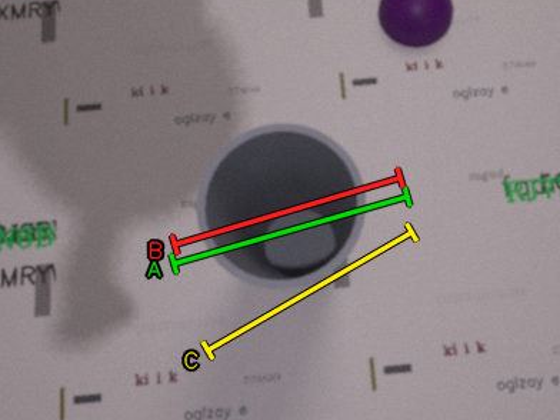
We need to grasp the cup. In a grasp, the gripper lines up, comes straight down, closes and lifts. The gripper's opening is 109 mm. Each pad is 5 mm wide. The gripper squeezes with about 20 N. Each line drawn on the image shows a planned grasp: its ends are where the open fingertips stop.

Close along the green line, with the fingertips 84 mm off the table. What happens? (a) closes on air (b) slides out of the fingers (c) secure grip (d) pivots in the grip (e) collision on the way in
c
